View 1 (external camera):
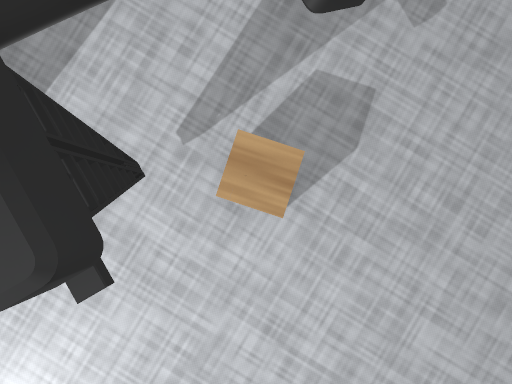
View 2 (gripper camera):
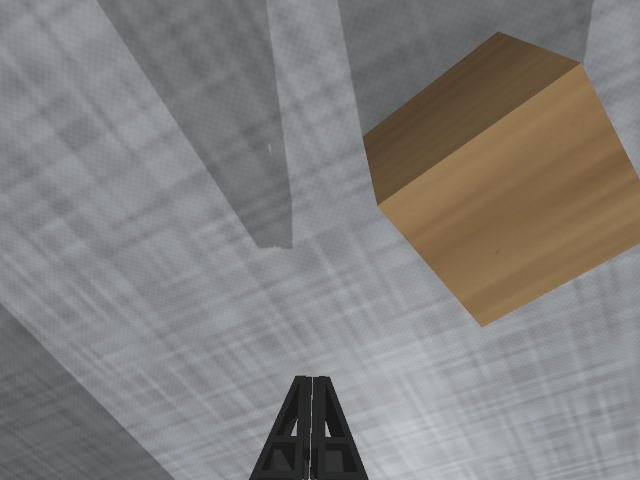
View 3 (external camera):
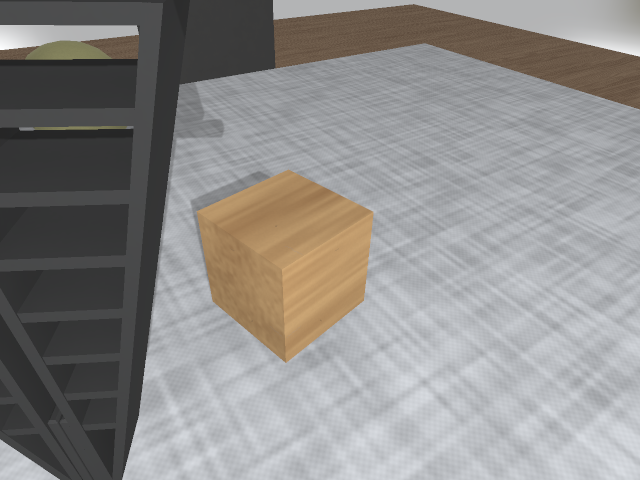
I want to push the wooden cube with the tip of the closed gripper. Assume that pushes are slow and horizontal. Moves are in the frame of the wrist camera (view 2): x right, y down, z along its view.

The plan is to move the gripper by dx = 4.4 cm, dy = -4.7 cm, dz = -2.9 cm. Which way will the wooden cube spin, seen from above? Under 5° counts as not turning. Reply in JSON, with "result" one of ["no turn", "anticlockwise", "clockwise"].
{"result": "anticlockwise"}

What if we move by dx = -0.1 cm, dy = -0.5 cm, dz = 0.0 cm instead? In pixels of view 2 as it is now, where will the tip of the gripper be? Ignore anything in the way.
(310, 378)
